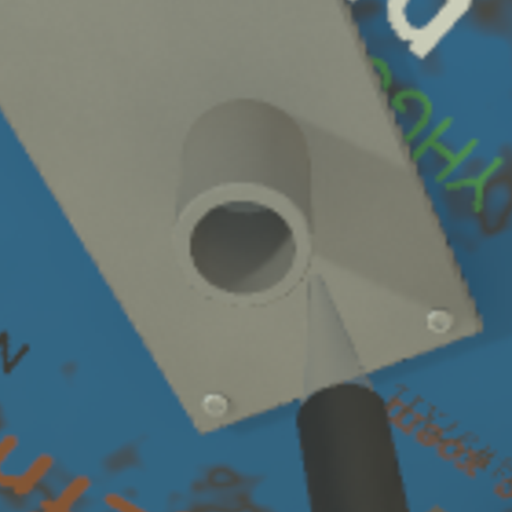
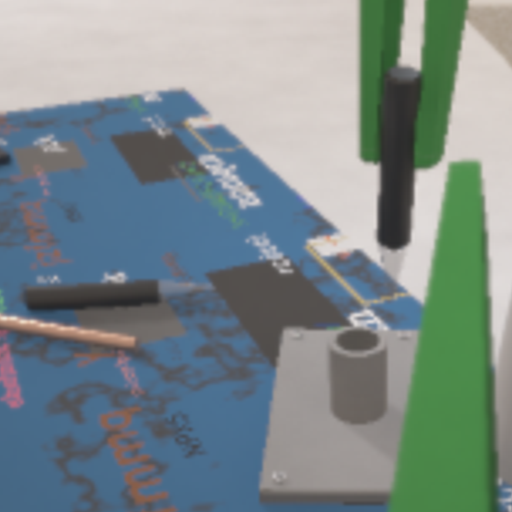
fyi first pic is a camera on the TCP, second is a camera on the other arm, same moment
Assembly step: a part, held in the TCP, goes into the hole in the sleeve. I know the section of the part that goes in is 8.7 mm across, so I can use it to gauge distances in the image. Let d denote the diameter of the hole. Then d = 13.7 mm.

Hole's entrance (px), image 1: (242, 248)
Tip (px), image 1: (315, 279)
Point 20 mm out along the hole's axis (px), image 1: (239, 332)
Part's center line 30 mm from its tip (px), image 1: (350, 460)
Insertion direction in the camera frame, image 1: [-0.03, -0.64, 0.77]
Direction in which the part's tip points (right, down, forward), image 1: [-0.13, -0.75, 0.64]
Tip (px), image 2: (390, 301)
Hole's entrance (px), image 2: (357, 340)
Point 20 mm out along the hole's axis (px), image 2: (357, 282)
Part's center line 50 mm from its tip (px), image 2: (398, 159)
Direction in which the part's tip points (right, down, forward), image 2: [-0.09, 0.86, 0.50]
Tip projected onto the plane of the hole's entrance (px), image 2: (389, 340)
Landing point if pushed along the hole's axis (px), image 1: (313, 223)
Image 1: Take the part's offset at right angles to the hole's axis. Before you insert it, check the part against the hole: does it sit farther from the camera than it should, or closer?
Closer
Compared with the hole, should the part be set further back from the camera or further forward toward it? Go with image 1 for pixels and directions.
Further back
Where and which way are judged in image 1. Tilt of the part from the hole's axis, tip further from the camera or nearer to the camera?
Nearer
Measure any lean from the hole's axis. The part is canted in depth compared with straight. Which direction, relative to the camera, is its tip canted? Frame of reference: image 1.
Toward the camera
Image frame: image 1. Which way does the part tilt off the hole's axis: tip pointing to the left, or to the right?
Left
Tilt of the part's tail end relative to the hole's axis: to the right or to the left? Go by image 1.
Right
